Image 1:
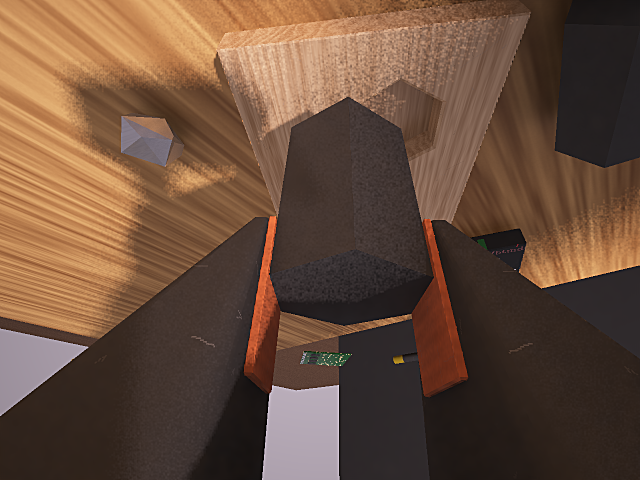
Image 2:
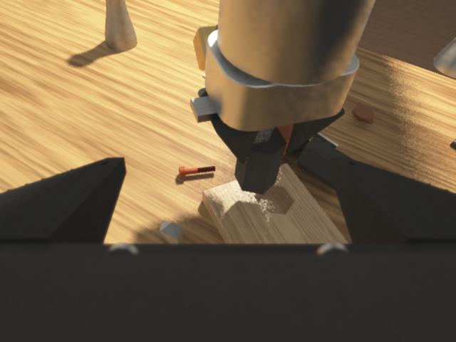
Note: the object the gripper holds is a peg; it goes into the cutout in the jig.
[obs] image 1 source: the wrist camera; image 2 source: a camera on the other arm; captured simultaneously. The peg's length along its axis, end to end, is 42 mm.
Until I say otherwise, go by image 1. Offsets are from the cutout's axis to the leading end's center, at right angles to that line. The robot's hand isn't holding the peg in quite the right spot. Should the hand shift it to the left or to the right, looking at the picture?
It should shift it to the right.

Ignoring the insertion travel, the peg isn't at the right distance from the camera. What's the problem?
It's too close to the camera.

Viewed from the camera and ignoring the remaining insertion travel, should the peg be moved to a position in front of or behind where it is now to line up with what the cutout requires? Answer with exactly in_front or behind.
behind

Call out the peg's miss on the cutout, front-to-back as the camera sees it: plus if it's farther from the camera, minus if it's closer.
-11 mm

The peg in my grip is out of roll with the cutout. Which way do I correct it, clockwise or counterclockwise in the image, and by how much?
Counterclockwise, by 6.3°.
